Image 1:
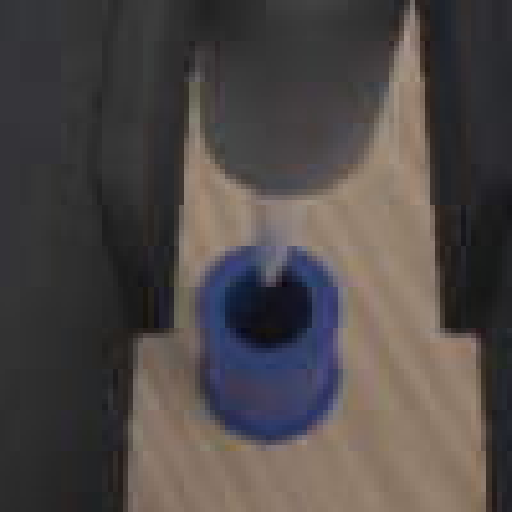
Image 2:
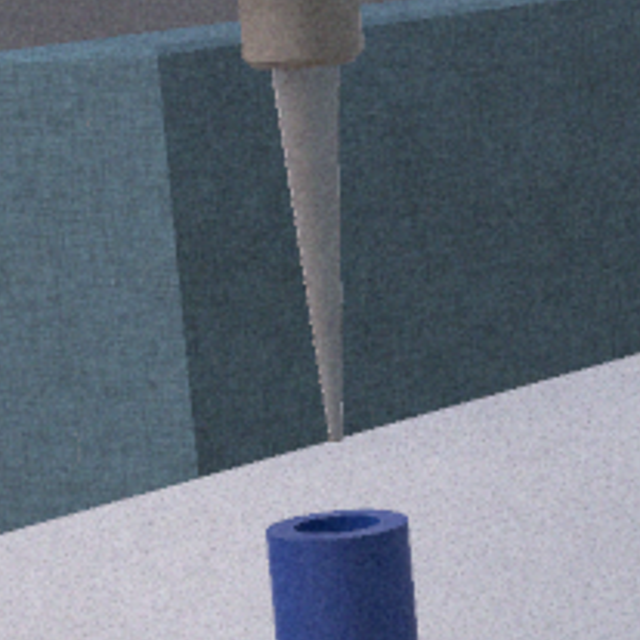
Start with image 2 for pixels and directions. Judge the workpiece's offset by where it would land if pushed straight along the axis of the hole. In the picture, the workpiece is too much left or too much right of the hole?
Too much right
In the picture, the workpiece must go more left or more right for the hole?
More left
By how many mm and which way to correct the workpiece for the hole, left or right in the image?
0.8 mm left
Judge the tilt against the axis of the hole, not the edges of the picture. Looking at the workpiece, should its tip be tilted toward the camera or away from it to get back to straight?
toward
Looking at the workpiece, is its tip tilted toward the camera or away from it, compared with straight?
away
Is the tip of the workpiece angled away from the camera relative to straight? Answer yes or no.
yes
